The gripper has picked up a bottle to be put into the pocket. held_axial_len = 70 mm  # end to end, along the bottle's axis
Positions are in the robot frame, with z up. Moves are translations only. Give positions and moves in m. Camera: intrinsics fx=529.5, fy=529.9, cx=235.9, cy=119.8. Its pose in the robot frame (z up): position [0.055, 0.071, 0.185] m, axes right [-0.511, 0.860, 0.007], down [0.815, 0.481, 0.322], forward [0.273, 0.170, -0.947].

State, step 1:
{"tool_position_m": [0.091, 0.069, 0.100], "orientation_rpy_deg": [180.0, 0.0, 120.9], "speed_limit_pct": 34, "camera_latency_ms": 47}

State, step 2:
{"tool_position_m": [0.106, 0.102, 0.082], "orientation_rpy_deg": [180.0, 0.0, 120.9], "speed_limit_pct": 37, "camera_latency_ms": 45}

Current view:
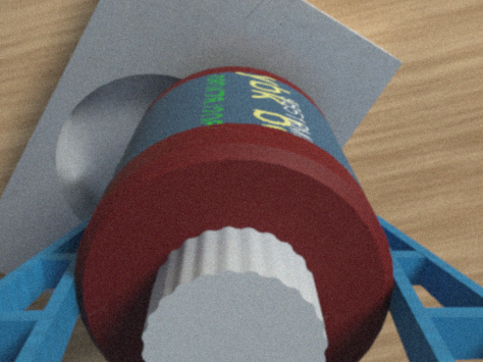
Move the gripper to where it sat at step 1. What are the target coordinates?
[0.091, 0.069, 0.100]
